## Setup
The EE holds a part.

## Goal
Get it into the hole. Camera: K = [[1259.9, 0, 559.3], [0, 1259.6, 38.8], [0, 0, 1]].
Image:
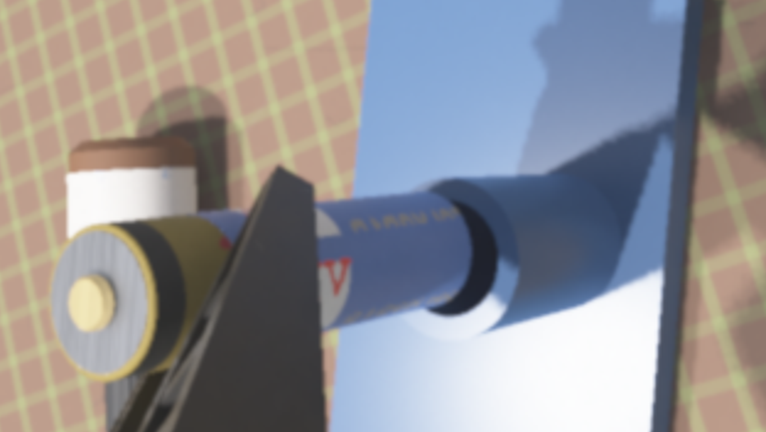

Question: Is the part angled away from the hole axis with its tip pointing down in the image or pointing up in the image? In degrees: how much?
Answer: up, 1.0 degrees

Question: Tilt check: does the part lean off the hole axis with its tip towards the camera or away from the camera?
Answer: towards

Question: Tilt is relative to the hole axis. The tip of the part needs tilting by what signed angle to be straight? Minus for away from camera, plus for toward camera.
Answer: -4.8°

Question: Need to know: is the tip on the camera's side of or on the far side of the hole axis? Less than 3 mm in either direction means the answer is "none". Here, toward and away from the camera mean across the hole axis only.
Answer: none
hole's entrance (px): (447,258)
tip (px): (425,248)
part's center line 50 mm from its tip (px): (97,302)
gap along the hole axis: 0.0022 m
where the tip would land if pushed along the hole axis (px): (434,247)
